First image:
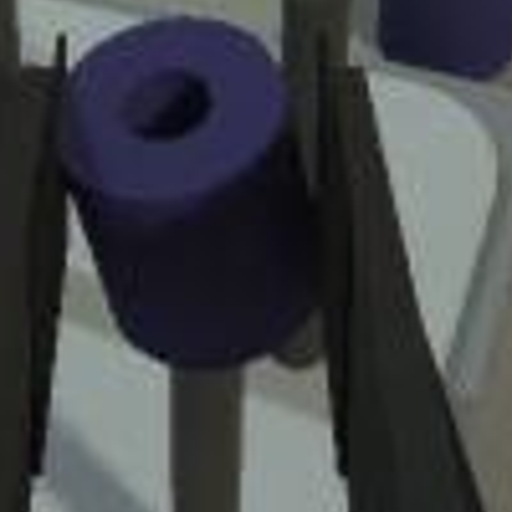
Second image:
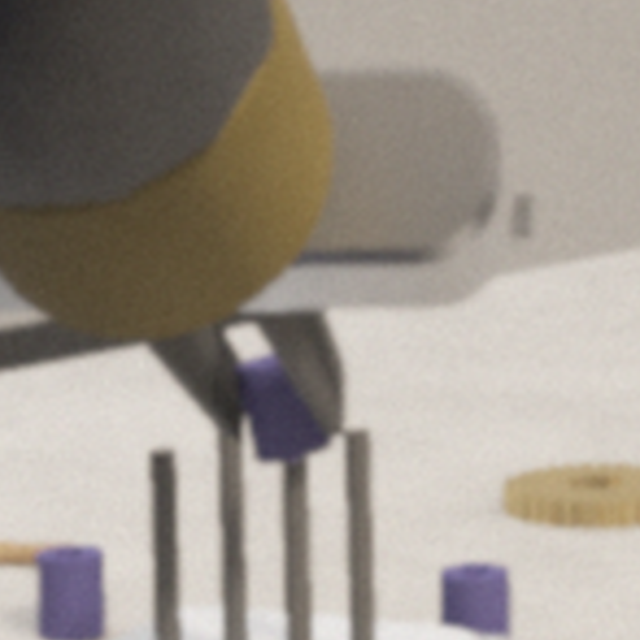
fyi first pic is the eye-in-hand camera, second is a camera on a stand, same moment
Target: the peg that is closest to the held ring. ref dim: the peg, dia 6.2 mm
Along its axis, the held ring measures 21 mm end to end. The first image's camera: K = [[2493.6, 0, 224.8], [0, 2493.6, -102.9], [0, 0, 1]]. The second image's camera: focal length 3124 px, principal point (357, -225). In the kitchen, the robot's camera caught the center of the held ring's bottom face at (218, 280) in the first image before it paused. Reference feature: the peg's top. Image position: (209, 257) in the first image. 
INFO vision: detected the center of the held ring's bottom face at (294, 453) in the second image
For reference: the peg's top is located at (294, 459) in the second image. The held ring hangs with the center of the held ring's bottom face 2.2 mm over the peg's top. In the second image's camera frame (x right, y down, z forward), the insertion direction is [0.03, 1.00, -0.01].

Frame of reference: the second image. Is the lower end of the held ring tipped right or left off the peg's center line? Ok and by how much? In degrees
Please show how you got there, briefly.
Lower end at (294, 453)
20 mm back along its center line: (273, 361)
If it were straight, that would be at (291, 359)
The difference has a component of 17.9 px left
At about 4.71 px/mm, that's 17.9 / 4.71 = 3.8 mm
Its upper end leans asin(3.8 / 20) = 11° that way, so its lower end points right
Answer: right, 11°
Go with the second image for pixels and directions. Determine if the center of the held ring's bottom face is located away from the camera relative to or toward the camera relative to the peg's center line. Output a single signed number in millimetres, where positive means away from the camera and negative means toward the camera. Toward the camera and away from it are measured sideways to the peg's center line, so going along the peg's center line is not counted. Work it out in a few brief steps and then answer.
The second image: lower end at (294, 453), peg at (294, 459)
The first image: lower end at (218, 280), peg at (209, 257)
Let g be the gap along the axis, d the offset away from the second image's camera, and s the offset to the right in the second image
s ≈ 0.1 mm
In the second image it looks 1.3 mm out along the axis: 0.98 g + 0.21 d = 1.3
In the first image it looks -1.7 mm out along the axis: 0.62 g + 0.78 d + 0.13 s = -1.7
Solving: g = 2.2 mm, d = -3.9 mm
Answer: -3.9
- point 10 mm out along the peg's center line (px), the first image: (210, 175)
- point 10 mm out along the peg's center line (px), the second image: (292, 413)
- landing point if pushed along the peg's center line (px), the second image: (294, 463)
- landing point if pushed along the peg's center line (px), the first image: (218, 297)
